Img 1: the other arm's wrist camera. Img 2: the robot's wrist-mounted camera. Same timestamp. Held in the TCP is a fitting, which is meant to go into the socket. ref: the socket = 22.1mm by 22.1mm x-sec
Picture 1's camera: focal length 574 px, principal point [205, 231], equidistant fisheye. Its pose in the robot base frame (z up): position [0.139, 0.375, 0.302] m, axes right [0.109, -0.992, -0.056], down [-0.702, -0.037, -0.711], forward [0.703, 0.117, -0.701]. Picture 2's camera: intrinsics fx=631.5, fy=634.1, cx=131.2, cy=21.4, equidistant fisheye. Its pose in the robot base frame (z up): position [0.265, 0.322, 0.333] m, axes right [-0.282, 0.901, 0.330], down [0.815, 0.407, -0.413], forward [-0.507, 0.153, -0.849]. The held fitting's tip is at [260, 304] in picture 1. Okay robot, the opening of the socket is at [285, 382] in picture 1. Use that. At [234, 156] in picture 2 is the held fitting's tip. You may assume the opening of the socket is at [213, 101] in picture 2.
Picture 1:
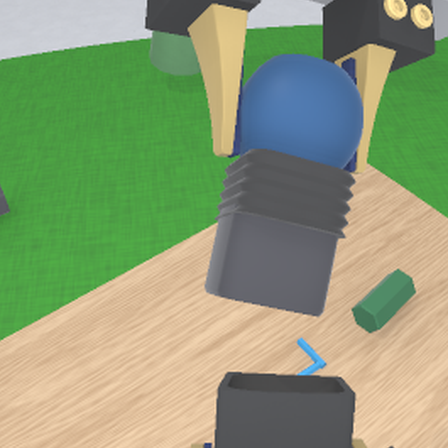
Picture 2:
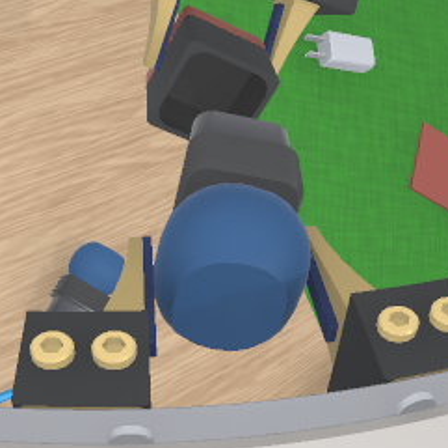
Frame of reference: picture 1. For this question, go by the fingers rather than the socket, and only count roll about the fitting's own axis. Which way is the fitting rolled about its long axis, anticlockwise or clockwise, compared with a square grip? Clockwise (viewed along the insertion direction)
clockwise
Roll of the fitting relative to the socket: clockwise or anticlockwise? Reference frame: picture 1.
anticlockwise
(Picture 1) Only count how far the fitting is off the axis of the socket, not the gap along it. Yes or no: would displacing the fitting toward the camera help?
Yes
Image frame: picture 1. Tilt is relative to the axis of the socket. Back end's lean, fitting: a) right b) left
a
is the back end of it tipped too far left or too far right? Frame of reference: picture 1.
right
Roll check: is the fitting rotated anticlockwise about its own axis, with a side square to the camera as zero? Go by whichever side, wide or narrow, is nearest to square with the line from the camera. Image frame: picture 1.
yes
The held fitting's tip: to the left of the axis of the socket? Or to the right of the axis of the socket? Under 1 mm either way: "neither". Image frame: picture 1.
left
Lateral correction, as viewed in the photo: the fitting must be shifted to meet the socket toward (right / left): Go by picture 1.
Right
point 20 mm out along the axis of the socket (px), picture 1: [290, 282]
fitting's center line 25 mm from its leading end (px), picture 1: [284, 185]
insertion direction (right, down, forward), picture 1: [-0.05, 0.99, -0.11]
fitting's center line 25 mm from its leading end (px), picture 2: [232, 219]
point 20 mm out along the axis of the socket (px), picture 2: [222, 146]
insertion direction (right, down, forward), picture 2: [0.01, -0.37, 0.93]
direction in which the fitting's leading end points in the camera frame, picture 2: [0.15, -0.30, 0.94]
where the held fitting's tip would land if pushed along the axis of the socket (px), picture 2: [226, 122]
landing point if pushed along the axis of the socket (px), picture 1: [256, 378]
